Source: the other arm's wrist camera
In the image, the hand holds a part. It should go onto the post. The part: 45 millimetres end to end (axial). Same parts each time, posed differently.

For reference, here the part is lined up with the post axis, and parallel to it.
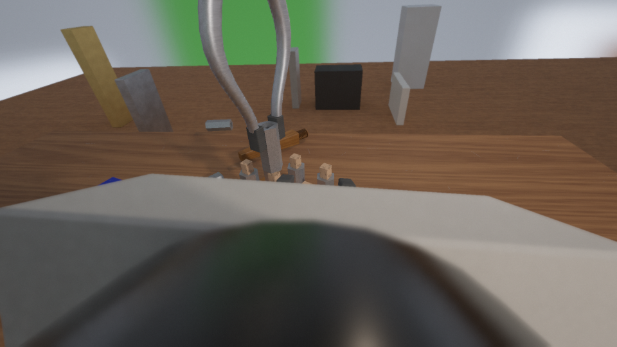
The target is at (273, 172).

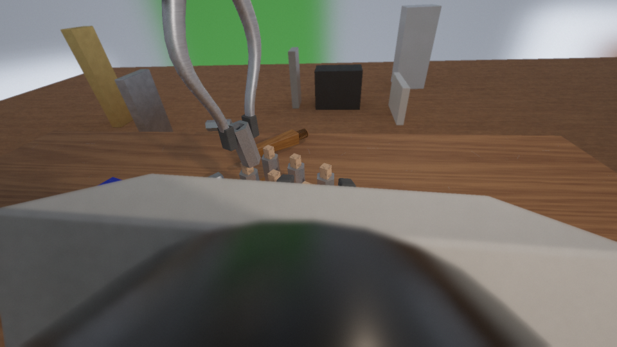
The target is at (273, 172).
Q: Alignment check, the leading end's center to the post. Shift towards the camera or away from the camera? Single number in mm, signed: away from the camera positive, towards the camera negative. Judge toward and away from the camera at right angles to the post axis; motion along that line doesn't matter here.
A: -25.1

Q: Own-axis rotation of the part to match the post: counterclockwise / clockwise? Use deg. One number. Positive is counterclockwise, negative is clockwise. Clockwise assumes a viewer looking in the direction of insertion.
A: 0

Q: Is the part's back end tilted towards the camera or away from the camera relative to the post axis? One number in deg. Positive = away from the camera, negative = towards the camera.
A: -7

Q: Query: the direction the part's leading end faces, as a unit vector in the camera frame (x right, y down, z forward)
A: [0.14, 0.71, 0.69]
